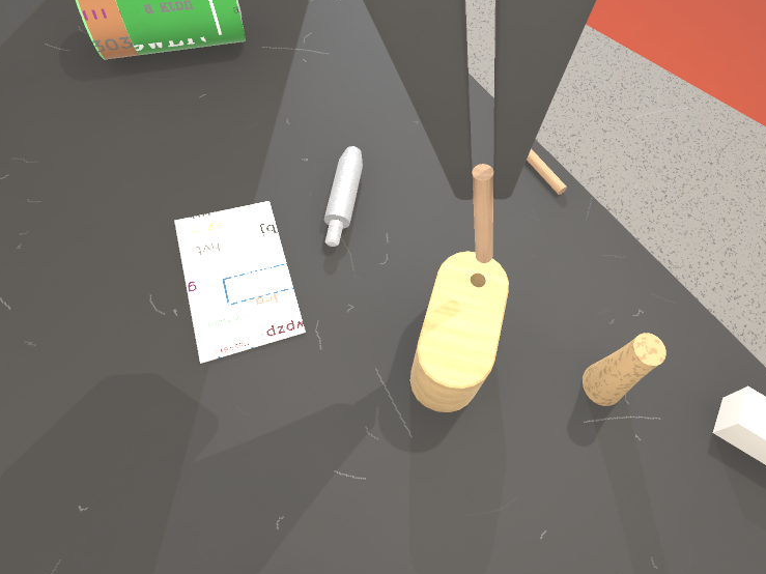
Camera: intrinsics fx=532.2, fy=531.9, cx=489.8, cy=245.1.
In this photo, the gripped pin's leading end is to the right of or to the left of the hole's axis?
Left
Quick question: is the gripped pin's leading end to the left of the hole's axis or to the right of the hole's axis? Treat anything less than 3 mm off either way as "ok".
ok
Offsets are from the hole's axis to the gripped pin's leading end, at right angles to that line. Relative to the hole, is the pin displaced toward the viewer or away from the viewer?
Toward the viewer
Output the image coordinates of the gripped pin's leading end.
(484, 255)
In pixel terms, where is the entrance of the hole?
(478, 280)
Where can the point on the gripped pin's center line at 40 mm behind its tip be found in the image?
(482, 176)
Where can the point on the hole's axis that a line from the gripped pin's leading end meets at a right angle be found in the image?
(490, 250)
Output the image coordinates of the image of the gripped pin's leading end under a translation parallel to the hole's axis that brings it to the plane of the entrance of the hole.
(472, 285)
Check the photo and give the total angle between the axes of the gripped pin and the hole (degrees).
11 degrees
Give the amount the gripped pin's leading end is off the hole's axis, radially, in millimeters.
2.9 mm
